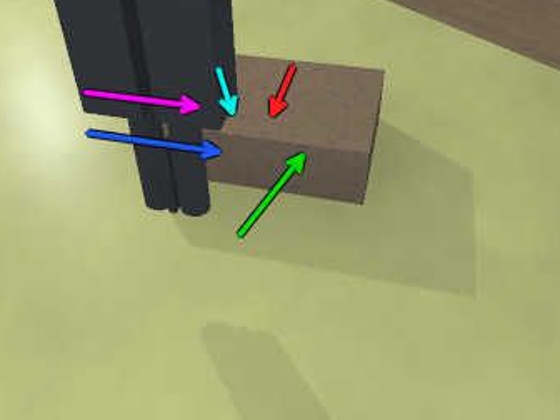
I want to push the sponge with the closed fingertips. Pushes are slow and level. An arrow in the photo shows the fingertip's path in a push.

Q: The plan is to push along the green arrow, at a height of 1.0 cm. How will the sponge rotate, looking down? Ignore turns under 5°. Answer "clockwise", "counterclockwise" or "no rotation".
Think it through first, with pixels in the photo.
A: The push goes from (240, 234) to (302, 156).
In the photo, it goes mostly up.
The center of mass is at (266, 119). Projected to the push's height, it's at (267, 128).
The push's line passes right of the center of mass.
Pushing up, right of the center of mass, turns it counterclockwise.
Answer: counterclockwise
